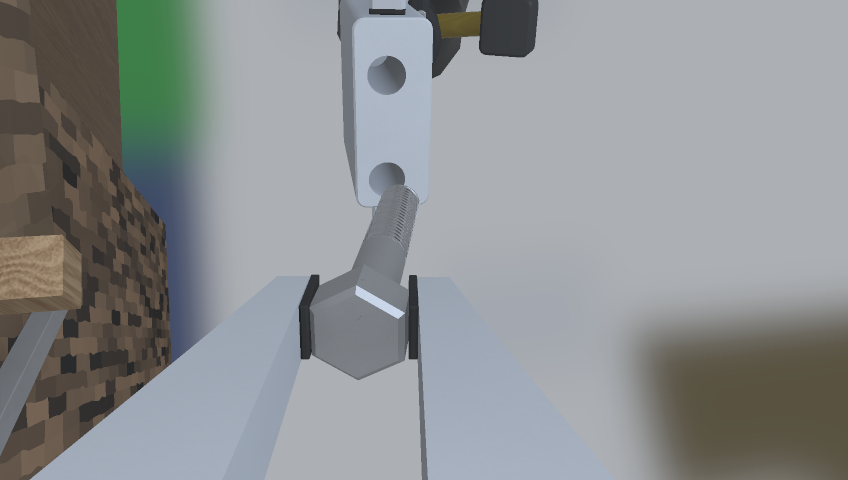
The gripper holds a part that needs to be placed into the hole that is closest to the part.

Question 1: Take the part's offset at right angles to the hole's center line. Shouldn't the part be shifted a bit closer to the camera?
No
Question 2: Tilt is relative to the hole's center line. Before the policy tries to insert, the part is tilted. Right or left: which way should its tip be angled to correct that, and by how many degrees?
Left, 13 degrees
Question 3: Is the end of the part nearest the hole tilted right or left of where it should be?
right
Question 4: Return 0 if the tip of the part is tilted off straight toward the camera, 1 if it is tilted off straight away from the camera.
1
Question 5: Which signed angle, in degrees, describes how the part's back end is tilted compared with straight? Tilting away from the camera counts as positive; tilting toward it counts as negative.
-6°
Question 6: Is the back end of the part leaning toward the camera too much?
Yes
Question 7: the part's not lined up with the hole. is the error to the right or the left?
to the right
